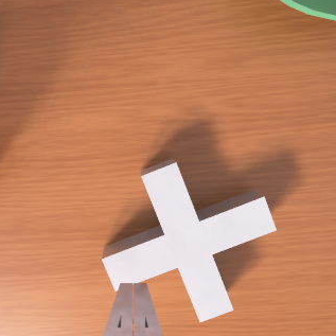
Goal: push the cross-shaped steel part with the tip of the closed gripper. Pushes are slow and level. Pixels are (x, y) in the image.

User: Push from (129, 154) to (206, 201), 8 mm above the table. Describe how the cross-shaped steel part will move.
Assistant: It slides, and turns clockwise by about 40° (seen from above).
